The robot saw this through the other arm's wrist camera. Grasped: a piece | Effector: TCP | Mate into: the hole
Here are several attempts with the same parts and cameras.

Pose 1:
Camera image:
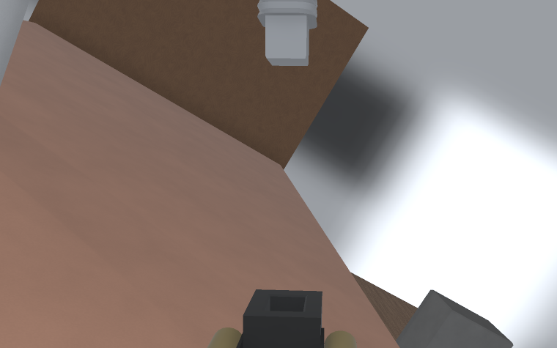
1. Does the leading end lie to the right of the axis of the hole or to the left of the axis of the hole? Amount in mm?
0.0 mm
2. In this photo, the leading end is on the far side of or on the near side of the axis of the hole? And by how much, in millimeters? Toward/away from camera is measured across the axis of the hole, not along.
0.0 mm

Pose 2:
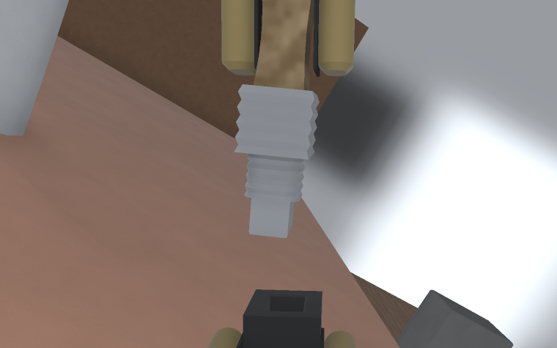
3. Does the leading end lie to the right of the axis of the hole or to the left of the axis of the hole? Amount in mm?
left, 4.1 mm
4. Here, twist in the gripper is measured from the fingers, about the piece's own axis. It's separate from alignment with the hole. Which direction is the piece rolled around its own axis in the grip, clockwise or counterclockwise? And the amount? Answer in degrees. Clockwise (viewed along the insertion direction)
counterclockwise, 0.2 degrees
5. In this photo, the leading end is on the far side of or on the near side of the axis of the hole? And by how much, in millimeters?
far side, 1.2 mm

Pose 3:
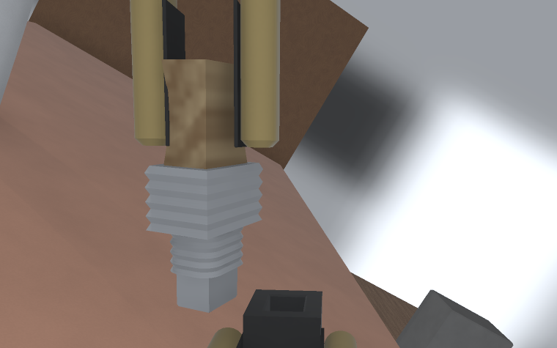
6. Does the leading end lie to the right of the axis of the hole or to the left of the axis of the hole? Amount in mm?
left, 21.3 mm
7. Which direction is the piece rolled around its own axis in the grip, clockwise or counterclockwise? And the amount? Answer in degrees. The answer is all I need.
clockwise, 21.2 degrees

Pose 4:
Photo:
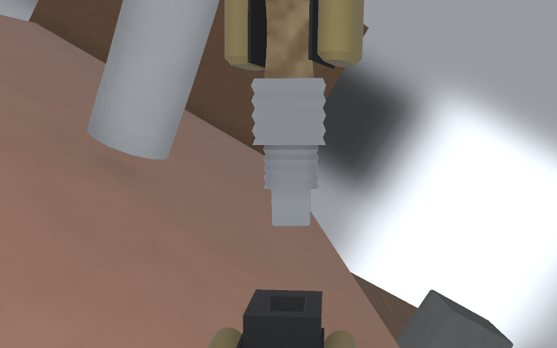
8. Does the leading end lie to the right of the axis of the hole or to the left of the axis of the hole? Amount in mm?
right, 1.6 mm
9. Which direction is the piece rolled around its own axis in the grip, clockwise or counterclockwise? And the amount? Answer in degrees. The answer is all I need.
counterclockwise, 23.3 degrees
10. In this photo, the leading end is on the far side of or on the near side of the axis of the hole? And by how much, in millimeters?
far side, 3.9 mm

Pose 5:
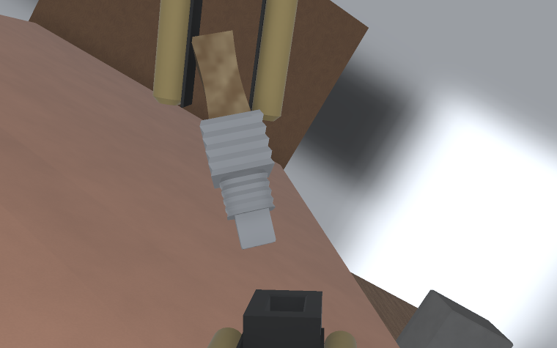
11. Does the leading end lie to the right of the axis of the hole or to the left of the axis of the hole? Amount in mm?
left, 8.0 mm
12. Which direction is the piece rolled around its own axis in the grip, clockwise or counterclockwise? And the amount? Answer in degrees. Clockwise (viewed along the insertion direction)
counterclockwise, 2.0 degrees
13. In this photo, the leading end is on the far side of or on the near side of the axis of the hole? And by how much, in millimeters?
far side, 15.8 mm

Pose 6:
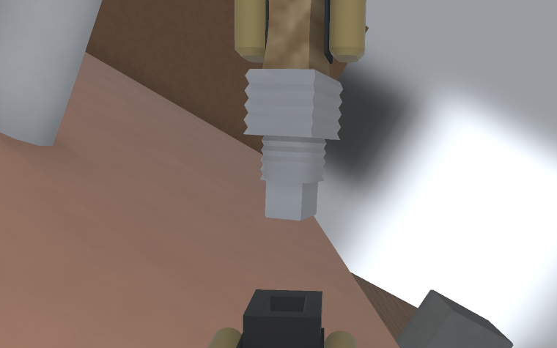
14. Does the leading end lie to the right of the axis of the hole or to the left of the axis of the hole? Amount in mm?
right, 1.3 mm
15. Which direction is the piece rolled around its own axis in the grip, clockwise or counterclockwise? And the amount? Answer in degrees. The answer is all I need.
clockwise, 10.6 degrees
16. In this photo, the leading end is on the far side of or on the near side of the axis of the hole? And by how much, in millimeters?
far side, 2.4 mm

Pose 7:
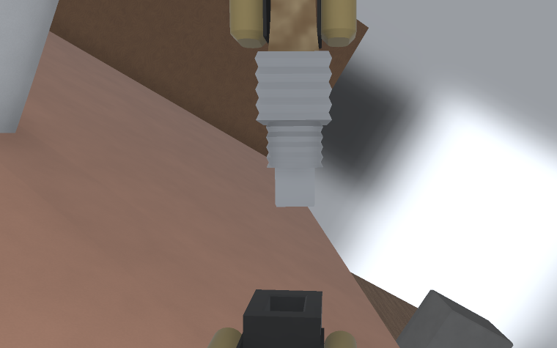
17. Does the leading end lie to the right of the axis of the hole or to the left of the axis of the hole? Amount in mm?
right, 2.4 mm
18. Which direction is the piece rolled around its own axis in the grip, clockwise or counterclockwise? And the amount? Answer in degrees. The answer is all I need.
counterclockwise, 3.1 degrees
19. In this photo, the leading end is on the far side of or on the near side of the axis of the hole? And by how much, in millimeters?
near side, 0.4 mm

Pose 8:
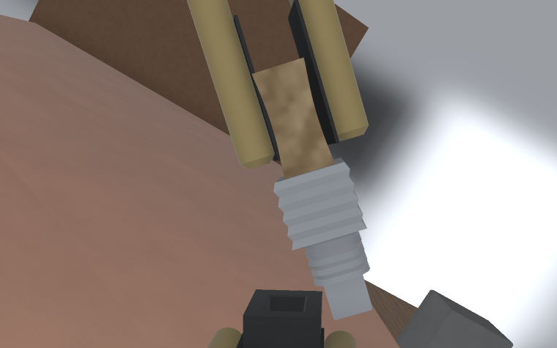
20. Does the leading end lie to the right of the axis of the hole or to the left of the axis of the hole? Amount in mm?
right, 18.0 mm
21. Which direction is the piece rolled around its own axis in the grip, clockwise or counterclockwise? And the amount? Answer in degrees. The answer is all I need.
clockwise, 9.5 degrees
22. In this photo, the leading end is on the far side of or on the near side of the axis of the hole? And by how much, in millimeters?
near side, 7.5 mm
